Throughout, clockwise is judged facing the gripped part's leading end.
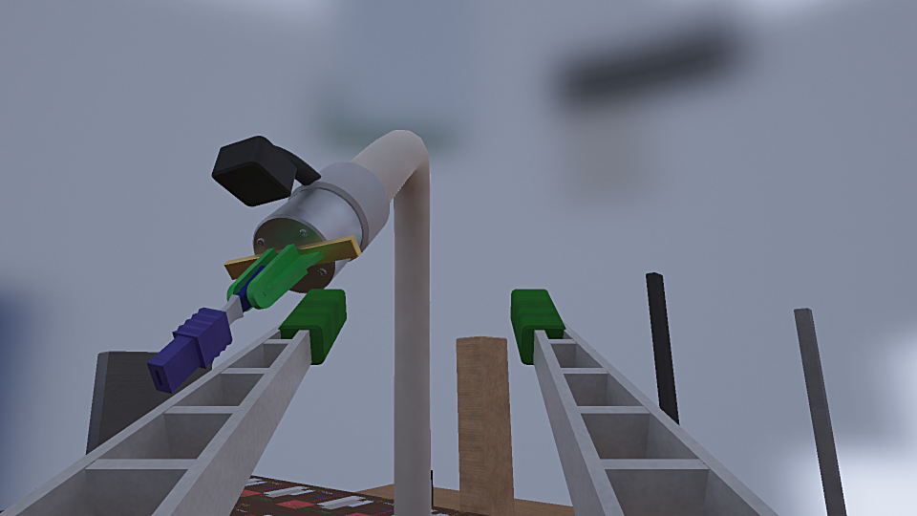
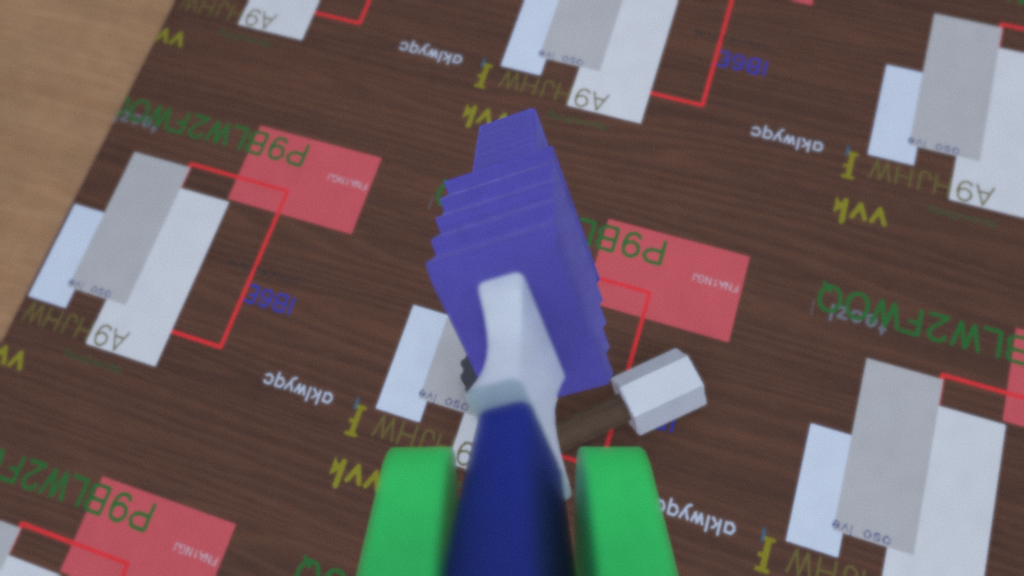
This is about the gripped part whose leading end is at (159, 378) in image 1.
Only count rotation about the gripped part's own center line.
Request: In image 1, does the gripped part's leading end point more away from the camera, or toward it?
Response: toward
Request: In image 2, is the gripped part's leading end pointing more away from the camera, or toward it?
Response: away
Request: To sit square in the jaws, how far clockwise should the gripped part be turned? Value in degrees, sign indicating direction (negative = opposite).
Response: -19.4
